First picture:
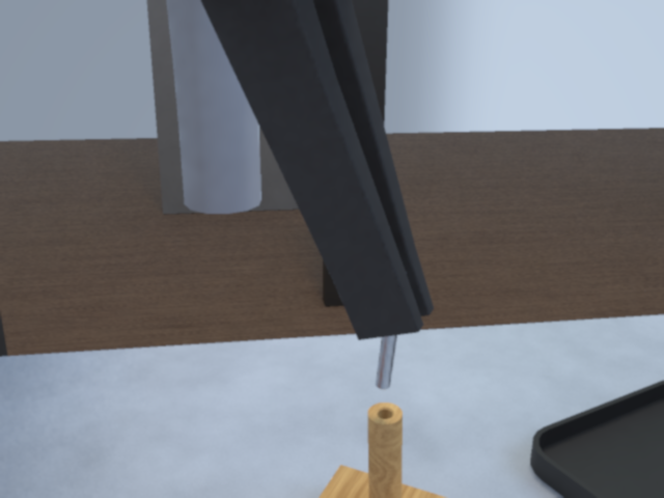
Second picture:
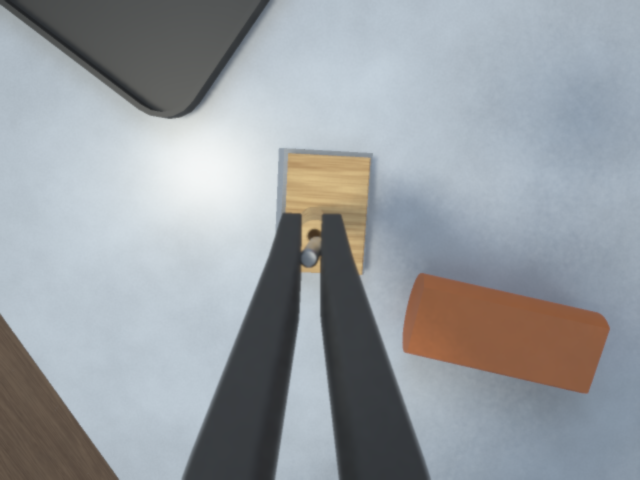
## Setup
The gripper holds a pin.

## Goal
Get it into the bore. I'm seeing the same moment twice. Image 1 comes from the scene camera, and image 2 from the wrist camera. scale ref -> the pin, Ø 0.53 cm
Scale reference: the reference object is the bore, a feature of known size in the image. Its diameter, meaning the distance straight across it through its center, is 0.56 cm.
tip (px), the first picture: [382, 386]
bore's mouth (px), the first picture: [385, 413]
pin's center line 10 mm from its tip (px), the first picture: [385, 362]
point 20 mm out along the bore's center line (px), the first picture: [384, 365]
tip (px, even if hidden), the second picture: [316, 244]
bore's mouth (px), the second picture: [314, 236]
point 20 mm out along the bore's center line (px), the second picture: [316, 246]
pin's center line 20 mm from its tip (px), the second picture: [313, 249]
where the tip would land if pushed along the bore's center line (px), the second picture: [315, 238]
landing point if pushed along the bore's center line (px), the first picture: [382, 413]
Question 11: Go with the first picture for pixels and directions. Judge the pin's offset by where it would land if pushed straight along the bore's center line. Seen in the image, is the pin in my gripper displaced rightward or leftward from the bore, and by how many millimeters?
Leftward, 0.9 mm
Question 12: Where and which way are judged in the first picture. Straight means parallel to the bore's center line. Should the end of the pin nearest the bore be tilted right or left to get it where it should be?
right
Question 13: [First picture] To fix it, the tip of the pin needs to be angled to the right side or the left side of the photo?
It needs to be angled to the right side.
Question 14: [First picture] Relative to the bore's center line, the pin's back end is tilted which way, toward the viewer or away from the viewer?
away
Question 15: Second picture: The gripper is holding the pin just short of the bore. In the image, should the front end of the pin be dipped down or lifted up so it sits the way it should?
up
